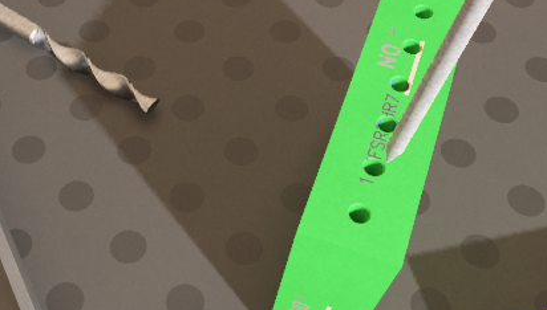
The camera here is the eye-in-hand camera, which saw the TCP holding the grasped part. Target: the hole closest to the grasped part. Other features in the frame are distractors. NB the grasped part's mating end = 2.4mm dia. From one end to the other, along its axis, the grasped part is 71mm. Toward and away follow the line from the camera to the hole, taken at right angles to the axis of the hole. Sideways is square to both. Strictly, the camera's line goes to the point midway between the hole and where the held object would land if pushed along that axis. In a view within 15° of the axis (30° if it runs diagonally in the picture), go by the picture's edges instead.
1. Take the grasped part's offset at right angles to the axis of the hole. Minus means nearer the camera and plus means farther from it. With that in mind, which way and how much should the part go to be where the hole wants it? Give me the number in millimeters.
+0.9 mm

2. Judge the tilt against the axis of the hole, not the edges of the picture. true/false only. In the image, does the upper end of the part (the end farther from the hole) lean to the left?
false

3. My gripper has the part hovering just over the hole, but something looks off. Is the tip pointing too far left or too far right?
Too far left.
